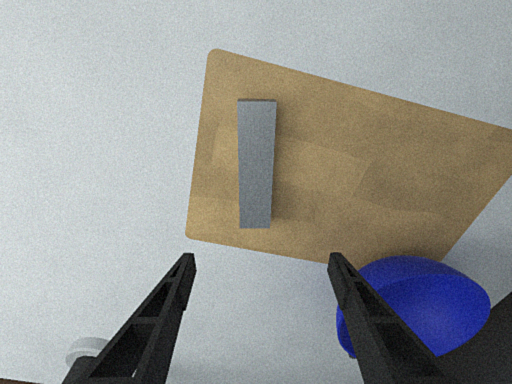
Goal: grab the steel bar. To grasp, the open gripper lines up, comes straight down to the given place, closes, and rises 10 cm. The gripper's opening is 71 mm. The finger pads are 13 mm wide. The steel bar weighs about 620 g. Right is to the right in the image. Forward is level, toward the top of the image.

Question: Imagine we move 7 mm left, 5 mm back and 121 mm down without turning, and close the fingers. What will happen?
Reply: The fingers miss it, and close on air.

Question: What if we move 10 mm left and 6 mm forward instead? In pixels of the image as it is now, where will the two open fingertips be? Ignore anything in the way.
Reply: (175, 253) and (310, 253)

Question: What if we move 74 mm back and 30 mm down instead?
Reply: (214, 303) and (305, 302)

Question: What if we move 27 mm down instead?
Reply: (204, 230) and (317, 230)

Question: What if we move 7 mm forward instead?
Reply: (194, 252) and (330, 252)

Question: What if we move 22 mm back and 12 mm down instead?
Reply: (204, 273) and (318, 273)

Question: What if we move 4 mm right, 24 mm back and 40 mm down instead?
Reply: (216, 246) and (313, 245)

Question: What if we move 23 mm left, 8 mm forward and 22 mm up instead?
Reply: (129, 284) and (291, 283)

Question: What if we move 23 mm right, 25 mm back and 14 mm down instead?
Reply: (241, 274) and (353, 274)
